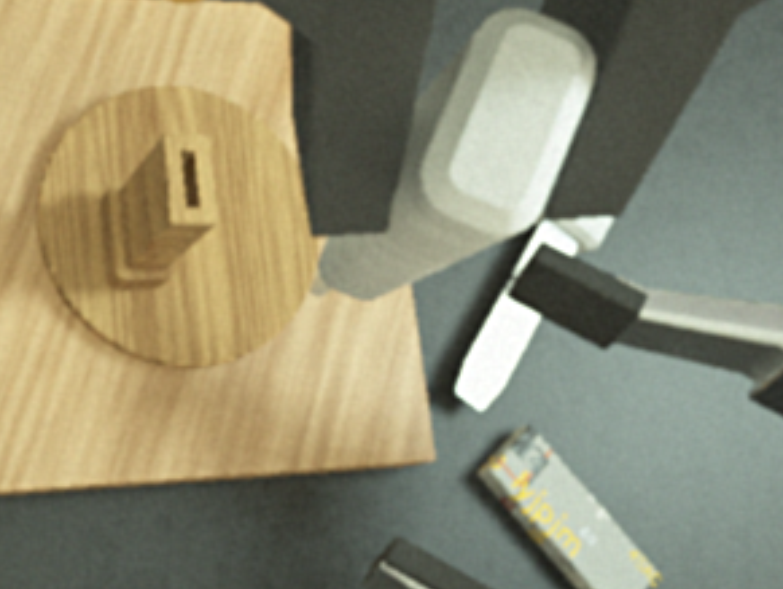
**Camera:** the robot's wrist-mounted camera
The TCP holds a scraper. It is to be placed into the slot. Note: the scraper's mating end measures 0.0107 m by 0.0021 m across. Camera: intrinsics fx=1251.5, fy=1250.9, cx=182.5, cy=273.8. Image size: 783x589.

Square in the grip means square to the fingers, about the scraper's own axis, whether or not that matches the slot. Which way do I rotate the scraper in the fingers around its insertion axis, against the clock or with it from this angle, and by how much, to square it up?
Against the clock, 27°
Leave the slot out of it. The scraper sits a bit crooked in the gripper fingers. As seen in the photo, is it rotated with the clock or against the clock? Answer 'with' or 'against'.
with
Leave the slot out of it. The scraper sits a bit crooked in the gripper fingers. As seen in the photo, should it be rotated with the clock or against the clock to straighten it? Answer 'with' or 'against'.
against
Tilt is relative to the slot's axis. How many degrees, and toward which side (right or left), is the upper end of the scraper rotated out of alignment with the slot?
16° to the left
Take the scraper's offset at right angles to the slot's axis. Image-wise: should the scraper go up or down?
Up
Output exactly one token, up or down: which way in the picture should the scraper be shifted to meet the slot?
up
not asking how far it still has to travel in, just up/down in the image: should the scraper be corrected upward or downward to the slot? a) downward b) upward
b
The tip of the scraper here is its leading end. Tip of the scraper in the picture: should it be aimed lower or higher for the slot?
lower
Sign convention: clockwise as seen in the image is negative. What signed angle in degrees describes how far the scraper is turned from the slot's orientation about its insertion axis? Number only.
-27
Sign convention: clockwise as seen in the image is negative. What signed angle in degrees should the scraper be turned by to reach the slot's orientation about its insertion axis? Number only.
27
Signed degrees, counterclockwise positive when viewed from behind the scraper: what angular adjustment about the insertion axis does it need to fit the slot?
+27
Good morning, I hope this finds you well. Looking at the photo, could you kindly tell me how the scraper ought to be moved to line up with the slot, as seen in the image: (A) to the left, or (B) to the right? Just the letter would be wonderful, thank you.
A
